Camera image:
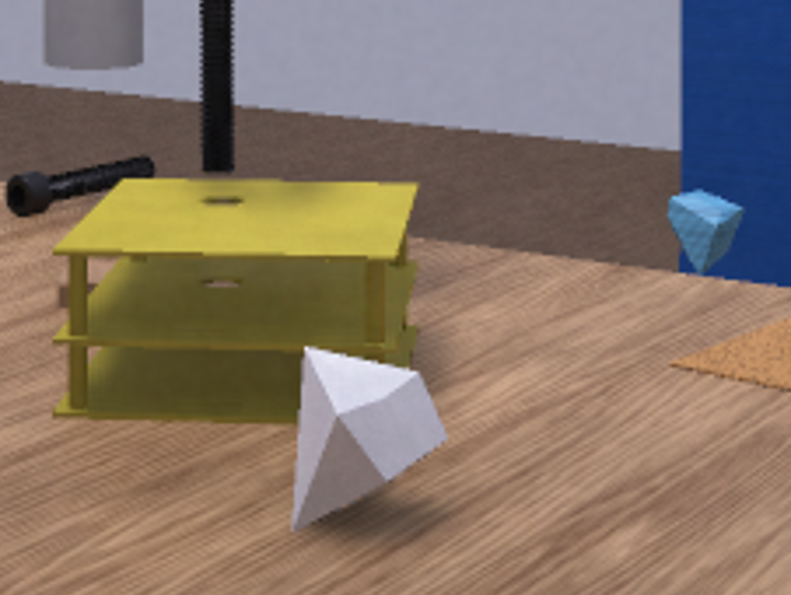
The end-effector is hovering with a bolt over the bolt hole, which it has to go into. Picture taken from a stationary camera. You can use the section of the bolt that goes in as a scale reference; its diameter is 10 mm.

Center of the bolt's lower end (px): [218, 170]
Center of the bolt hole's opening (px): [221, 200]
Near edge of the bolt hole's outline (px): [221, 204]
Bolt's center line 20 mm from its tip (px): [217, 100]
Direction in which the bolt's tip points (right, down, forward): [0.01, 1.00, 0.02]
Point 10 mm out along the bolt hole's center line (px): [221, 165]
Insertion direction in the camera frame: [0.00, 1.00, 0.02]
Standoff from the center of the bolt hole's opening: 8.7 mm
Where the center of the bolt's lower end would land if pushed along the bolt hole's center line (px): [218, 201]
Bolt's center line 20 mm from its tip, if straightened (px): [218, 100]

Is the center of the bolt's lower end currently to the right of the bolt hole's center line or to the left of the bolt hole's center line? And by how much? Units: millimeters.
1.0 mm left

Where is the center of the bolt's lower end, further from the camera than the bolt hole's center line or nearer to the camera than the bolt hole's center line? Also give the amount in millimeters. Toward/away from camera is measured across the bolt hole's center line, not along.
Can't tell exactly from this view: probably between 15.0 mm nearer and 5.0 mm further. I'd look again from closer, or from another side.

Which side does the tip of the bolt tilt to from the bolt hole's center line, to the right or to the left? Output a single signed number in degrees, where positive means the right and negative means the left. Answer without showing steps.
0.5
